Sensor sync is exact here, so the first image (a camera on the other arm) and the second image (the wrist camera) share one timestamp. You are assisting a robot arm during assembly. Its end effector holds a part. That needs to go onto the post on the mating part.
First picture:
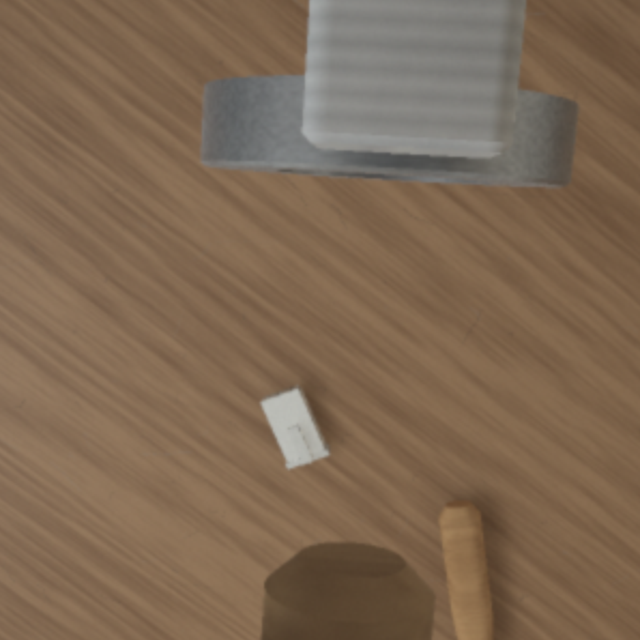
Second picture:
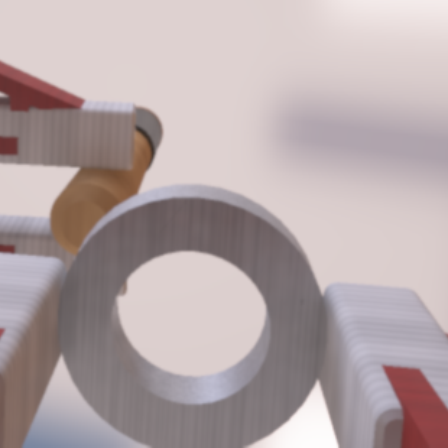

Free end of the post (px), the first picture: (351, 559)
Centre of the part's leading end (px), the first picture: (383, 176)
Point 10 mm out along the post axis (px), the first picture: (363, 402)
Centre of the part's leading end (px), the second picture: (191, 305)
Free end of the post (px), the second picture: (84, 224)
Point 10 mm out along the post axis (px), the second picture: (71, 248)
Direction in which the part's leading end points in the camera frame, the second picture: [0.11, -0.11, 0.99]
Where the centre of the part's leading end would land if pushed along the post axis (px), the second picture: (195, 235)
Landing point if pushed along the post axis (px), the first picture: (359, 494)

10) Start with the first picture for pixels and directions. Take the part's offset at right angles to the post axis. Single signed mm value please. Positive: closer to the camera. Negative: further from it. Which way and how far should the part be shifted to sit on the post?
15.4

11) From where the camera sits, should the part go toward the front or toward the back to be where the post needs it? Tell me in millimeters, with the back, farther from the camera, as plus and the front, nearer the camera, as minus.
-15.4 mm

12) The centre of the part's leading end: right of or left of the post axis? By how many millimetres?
0.2 mm right
